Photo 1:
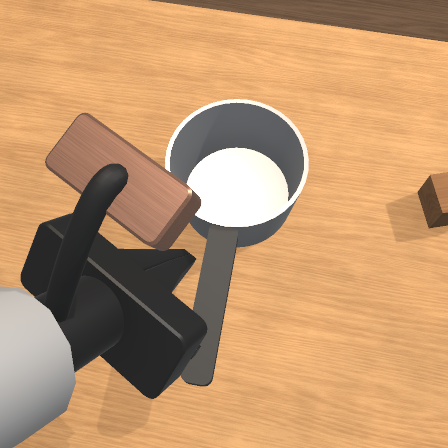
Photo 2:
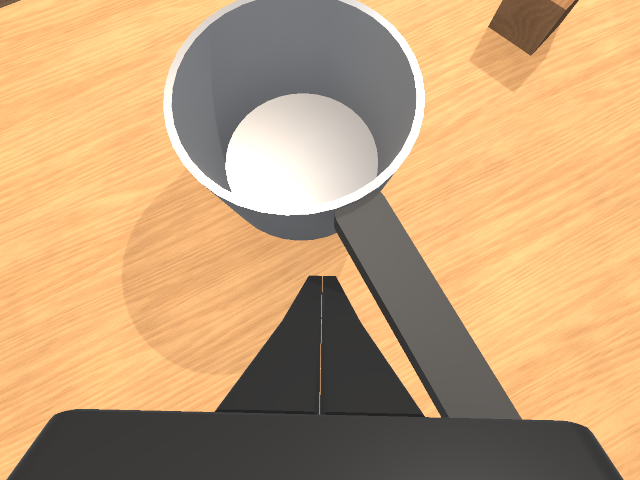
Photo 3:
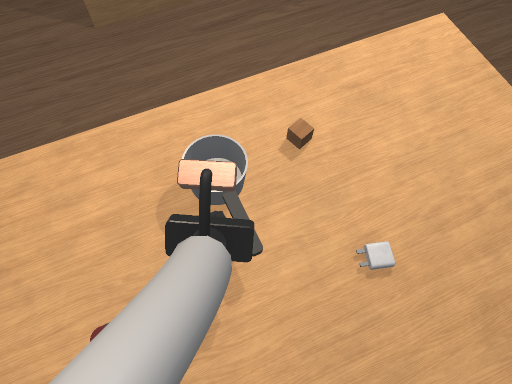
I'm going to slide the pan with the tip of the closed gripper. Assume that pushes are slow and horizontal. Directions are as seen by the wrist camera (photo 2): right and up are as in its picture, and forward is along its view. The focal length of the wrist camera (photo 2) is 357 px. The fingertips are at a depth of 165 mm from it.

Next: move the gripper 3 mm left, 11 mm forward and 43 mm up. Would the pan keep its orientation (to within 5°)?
Yes

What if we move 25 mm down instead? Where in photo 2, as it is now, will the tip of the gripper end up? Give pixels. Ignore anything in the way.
(322, 333)

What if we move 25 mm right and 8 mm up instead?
(375, 262)
